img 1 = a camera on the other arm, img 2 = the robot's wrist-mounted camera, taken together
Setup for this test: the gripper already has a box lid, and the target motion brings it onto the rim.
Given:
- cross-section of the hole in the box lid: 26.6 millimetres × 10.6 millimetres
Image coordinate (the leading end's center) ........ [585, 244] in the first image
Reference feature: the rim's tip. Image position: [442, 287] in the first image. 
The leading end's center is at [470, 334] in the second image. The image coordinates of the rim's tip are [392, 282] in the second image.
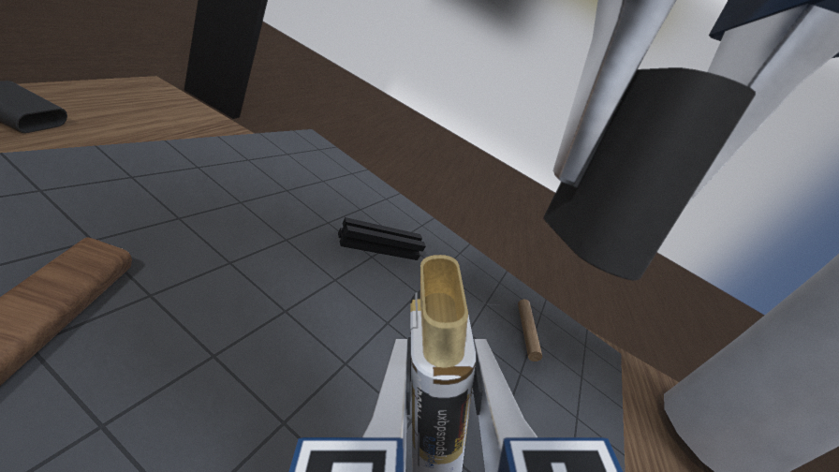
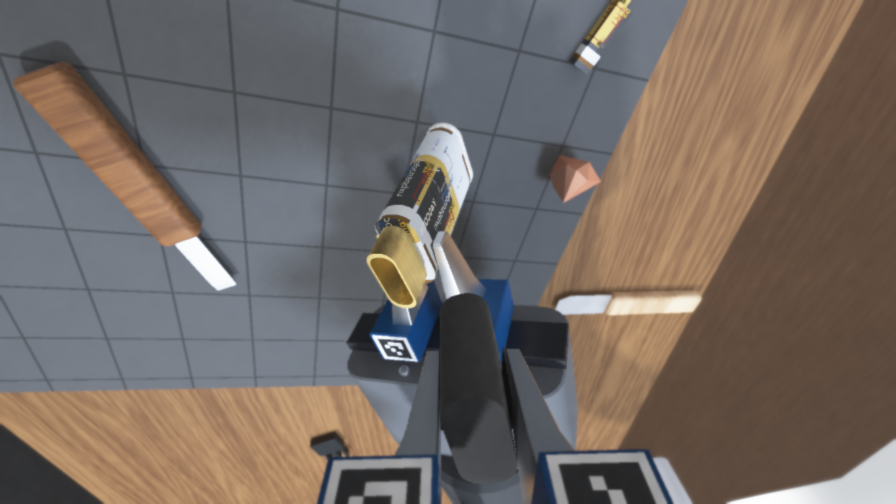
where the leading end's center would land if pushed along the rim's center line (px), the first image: [569, 298]
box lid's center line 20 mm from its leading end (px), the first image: [636, 151]
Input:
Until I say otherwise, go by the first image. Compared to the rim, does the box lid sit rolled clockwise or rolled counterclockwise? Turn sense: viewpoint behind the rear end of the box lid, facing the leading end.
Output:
clockwise
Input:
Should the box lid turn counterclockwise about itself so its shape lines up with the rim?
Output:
yes
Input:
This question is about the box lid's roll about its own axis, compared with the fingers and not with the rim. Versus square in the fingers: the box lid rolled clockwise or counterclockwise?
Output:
counterclockwise
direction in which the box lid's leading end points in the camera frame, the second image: [-0.01, -0.51, 0.86]
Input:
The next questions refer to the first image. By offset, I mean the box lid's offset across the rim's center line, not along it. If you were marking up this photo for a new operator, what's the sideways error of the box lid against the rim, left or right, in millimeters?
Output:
Right, 28.4 mm
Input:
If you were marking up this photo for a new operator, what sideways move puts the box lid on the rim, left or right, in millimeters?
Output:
Left, 28.4 mm
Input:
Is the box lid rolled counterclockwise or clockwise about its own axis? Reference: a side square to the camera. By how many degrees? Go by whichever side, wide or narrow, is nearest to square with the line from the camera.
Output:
31 degrees counterclockwise
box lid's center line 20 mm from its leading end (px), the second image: [476, 394]
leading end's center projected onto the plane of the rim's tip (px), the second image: [481, 292]
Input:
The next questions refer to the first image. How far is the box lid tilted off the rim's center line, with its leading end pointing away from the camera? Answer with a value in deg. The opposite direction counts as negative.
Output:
-16
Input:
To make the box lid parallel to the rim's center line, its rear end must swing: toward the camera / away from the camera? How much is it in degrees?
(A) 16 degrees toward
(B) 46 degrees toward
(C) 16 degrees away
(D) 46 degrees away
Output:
A
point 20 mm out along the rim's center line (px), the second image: [368, 335]
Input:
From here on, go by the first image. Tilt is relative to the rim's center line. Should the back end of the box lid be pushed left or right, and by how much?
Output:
Left, 15°
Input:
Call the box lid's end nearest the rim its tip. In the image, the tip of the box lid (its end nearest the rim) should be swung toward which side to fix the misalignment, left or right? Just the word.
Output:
right
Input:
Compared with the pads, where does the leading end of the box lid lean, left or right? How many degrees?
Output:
0 degrees
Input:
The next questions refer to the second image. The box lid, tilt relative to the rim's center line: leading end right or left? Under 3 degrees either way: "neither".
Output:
left
